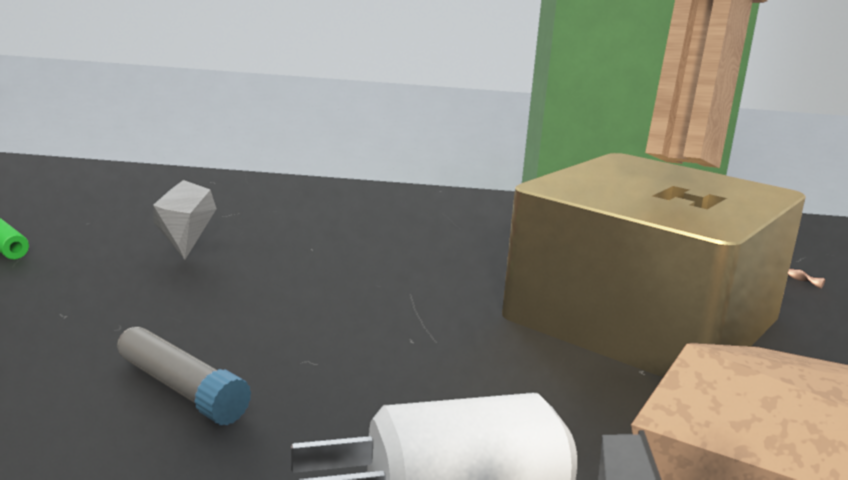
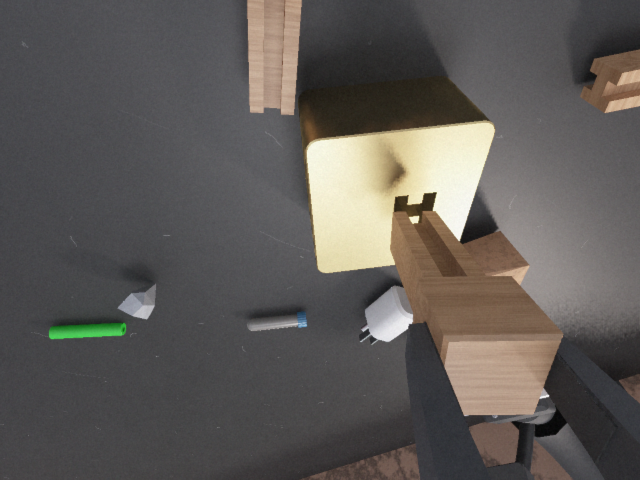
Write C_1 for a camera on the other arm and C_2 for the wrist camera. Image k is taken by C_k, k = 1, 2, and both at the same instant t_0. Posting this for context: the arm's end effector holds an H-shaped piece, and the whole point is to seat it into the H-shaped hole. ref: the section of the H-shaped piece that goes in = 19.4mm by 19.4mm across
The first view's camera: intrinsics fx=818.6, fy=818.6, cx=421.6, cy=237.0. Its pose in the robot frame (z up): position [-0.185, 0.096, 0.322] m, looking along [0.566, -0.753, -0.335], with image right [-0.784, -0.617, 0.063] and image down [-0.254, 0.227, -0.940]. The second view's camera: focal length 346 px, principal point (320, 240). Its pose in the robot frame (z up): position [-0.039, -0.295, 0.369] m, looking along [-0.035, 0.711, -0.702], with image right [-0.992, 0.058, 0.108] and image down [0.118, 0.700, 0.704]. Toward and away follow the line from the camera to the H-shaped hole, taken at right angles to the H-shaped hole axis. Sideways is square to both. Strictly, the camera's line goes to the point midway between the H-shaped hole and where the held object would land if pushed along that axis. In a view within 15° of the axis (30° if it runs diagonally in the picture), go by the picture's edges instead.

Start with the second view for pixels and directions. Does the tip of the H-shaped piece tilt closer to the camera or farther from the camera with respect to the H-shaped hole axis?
farther
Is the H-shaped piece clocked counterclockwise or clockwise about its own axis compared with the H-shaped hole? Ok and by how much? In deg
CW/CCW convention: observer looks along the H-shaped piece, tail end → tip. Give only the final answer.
3 degrees clockwise
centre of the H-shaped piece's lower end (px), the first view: (682, 160)
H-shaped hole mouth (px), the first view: (689, 197)
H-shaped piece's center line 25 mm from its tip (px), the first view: (696, 89)
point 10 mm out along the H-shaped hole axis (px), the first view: (694, 169)
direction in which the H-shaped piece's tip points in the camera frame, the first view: [-0.19, 0.98, 0.02]
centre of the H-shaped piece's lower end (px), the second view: (412, 230)
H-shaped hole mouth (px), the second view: (413, 210)
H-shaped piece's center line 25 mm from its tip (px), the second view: (426, 257)
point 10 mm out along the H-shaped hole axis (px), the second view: (419, 224)
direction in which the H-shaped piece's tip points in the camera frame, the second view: [0.01, -0.45, 0.89]
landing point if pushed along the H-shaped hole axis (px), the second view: (404, 213)
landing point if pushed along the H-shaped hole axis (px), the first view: (676, 195)
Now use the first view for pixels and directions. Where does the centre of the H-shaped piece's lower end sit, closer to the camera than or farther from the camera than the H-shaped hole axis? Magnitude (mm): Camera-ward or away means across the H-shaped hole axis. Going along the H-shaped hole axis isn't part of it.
0.4 mm farther
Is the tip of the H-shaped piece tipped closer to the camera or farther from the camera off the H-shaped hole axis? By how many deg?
20 degrees closer
